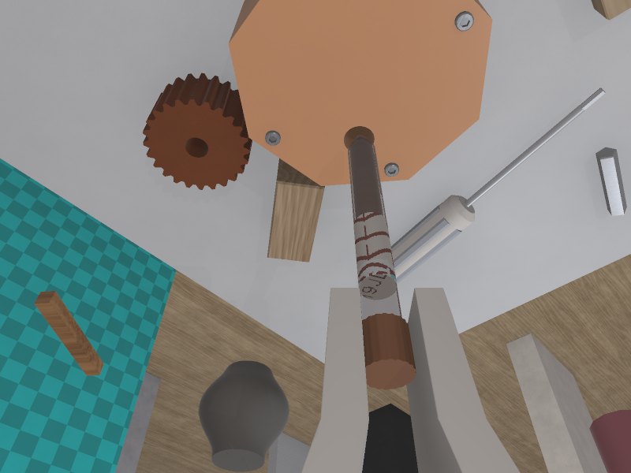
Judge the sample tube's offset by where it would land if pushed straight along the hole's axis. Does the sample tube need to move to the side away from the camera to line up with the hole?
Yes

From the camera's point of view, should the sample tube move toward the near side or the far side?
Toward the far side.
